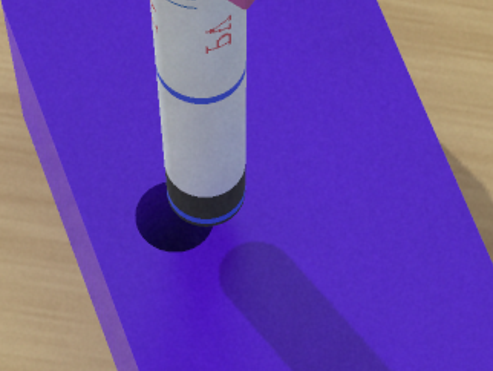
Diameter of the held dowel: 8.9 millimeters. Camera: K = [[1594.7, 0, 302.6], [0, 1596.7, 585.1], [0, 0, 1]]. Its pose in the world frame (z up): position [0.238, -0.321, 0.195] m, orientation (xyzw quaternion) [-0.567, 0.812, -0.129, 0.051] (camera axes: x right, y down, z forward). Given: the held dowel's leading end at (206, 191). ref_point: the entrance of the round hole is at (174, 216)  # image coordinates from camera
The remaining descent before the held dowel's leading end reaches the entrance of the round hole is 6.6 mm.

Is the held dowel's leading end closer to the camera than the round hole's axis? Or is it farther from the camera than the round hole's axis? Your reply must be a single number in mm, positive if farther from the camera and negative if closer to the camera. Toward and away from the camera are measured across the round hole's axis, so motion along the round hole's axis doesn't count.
-0.3
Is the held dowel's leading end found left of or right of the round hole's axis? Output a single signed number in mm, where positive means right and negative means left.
3.7
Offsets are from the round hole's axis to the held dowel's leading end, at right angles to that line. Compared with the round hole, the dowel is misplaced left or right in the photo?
Right
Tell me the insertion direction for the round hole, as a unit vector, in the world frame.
[0.00, 0.00, -1.00]
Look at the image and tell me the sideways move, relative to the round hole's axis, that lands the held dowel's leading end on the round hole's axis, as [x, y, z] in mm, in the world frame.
[1.5, 3.3, 0.0]
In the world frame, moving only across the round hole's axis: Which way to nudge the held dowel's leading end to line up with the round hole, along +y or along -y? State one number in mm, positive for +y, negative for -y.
3.3
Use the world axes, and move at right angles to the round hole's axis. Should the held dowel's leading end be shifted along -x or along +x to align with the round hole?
+x
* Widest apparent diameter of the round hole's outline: 79 px
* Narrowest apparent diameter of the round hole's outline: 71 px
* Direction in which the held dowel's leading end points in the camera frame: [-0.04, 0.26, 0.96]
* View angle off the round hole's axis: 29°
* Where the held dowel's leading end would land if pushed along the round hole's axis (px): (205, 219)
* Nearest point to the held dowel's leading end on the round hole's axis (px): (174, 188)
